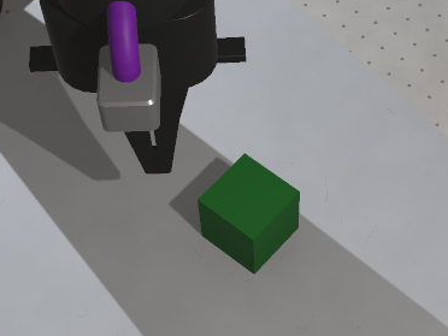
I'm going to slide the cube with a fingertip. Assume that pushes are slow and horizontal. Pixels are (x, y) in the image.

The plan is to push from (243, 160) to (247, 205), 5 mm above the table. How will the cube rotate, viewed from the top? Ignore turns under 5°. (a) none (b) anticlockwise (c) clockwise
a
